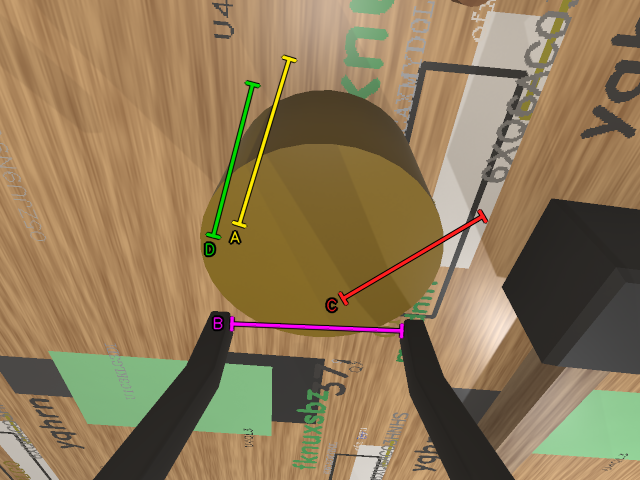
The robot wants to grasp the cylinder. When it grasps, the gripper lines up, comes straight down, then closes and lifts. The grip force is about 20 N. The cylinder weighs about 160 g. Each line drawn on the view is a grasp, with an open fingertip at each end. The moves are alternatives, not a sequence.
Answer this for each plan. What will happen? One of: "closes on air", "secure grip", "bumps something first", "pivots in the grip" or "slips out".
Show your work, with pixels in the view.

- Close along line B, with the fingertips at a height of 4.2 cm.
Open fingertips: [231, 323] and [401, 330]
Way in: clear.
The fingers overlap it by 0.5 cm from their tips.
They meet a corner or a slope.
That's too steep for friction to hold.
Answer: slips out

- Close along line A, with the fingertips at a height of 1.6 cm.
Open fingertips: [239, 224] and [289, 58]
Way in: a finger hits the cylinder at [237, 286].
Answer: bumps something first
